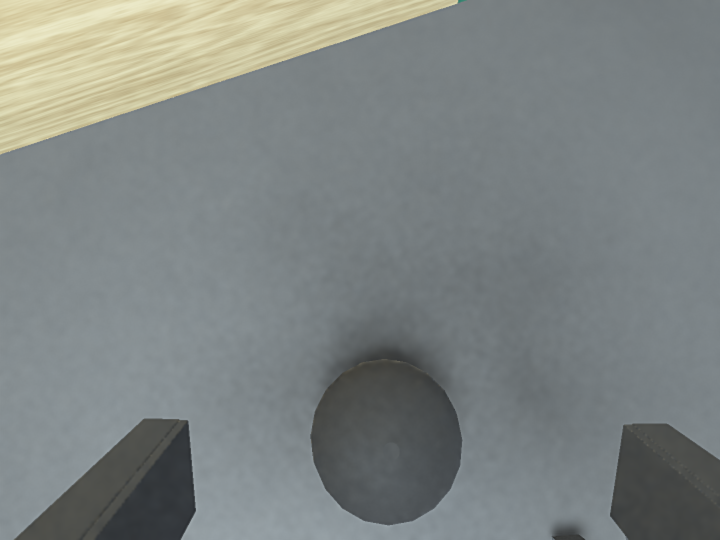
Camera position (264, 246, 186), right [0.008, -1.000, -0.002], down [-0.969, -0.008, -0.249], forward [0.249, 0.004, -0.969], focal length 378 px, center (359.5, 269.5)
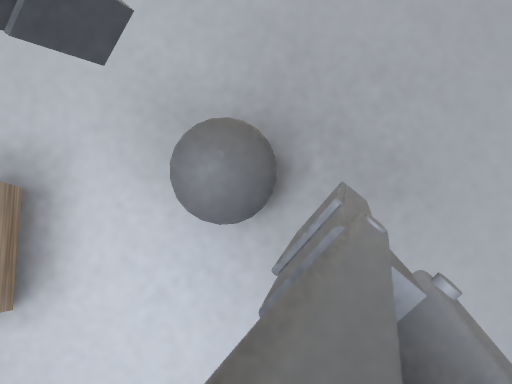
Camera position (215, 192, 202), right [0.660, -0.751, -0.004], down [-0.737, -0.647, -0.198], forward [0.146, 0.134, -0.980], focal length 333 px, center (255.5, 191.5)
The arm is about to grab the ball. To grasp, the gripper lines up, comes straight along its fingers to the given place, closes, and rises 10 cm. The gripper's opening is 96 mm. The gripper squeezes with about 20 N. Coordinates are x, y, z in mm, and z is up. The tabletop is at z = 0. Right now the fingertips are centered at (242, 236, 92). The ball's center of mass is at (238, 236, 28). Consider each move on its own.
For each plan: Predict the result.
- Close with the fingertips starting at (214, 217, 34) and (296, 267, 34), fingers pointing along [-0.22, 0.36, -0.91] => It's held firmly, and lifts cleanly.
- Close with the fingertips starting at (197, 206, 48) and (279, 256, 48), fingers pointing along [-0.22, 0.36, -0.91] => It slips out of the fingers as they lift.
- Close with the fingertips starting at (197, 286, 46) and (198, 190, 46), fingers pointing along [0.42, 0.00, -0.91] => The fingers miss it, and close on air.
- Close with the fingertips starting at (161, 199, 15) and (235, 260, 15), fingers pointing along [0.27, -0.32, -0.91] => A finger hits the ball on the way in.
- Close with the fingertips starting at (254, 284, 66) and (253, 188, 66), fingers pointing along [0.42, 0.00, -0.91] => The fingers miss it, and close on air.
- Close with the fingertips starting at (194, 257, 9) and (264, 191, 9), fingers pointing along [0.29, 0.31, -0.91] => It's held firmly, and lifts cleanly.
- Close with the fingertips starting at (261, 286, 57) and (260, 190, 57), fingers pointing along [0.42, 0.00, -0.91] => It slips out as the fingers close.
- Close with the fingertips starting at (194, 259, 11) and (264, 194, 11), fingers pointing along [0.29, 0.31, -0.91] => It's held firmly, and lifts cleanly.
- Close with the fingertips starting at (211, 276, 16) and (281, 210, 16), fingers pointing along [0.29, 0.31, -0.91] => It's held firmly, and lifts cleanly.
